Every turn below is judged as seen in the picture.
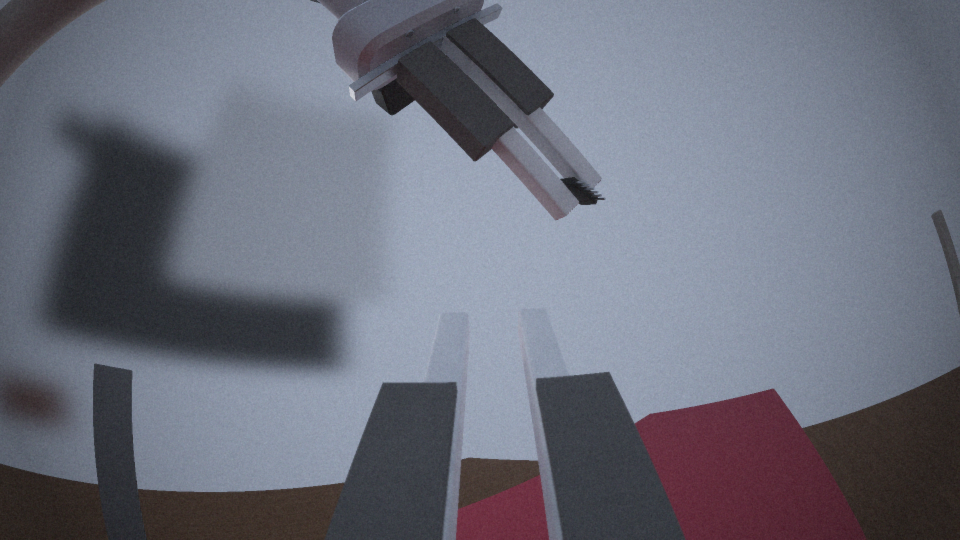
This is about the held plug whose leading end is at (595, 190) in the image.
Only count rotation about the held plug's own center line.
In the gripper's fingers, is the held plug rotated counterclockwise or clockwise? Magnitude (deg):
Counterclockwise, 23°
